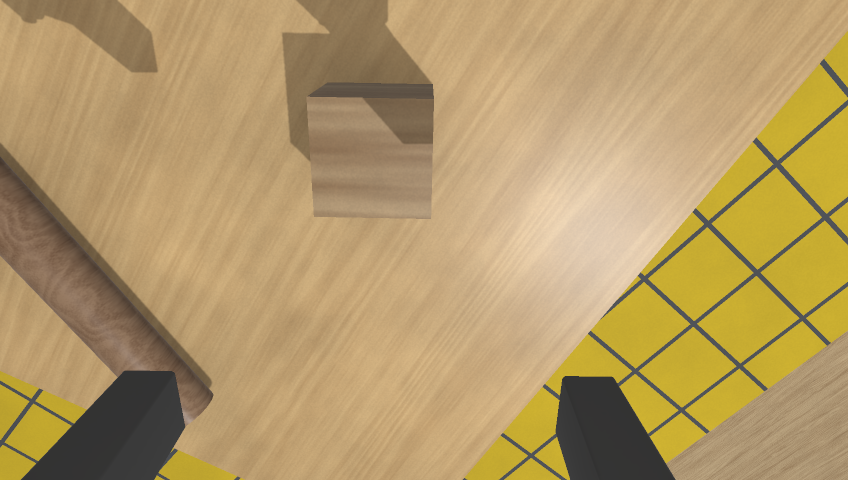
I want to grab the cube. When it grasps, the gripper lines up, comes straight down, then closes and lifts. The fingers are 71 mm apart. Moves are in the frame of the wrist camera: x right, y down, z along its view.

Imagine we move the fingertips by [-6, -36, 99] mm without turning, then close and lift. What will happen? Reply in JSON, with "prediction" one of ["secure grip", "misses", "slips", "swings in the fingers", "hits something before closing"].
{"prediction": "misses"}

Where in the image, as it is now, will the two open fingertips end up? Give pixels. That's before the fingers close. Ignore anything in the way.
[284, 224] and [476, 226]

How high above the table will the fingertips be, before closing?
19 mm

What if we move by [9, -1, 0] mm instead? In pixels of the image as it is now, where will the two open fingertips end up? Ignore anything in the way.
[227, 397] and [606, 402]

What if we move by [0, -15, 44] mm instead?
[253, 294] and [518, 298]
